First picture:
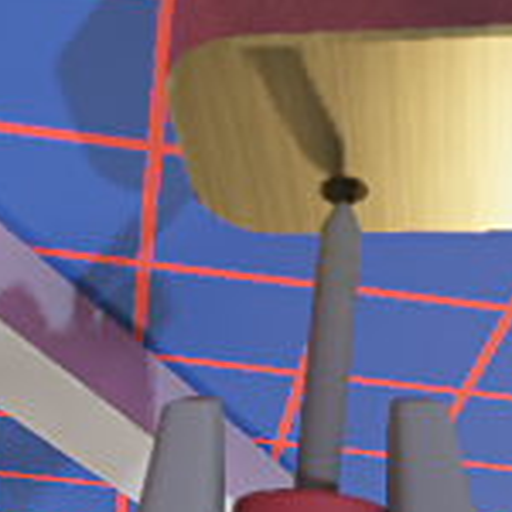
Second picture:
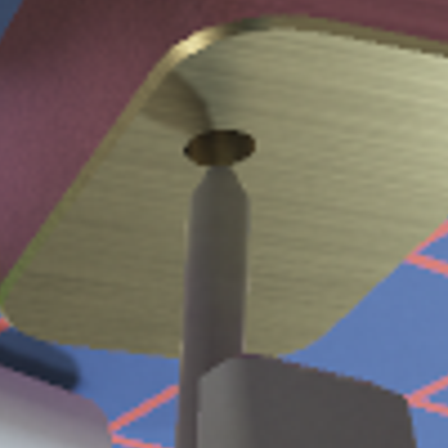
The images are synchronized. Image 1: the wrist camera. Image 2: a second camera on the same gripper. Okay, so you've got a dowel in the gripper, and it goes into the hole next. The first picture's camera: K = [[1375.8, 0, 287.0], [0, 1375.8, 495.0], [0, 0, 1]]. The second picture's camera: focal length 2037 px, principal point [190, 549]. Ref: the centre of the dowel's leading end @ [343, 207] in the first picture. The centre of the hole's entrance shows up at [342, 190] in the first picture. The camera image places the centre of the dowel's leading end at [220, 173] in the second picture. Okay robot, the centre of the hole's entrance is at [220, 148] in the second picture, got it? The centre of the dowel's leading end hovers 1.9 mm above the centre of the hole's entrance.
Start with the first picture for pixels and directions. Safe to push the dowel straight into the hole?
No. Swing the dowel's rear end 3° to the right and 9° nearer to the camera, pivoting on its leading end. Then slide it straight in.
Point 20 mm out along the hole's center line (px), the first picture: [335, 377]
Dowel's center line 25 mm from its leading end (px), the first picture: [318, 461]
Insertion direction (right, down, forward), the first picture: [0.05, -0.92, 0.39]
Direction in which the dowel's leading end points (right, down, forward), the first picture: [0.10, -0.97, 0.24]
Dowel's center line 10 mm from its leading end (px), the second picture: [215, 298]
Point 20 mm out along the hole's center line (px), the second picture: [243, 422]
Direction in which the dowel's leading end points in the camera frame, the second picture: [0.04, -0.89, 0.45]
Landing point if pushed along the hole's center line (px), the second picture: [218, 148]
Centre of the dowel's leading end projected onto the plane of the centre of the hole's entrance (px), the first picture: [343, 191]
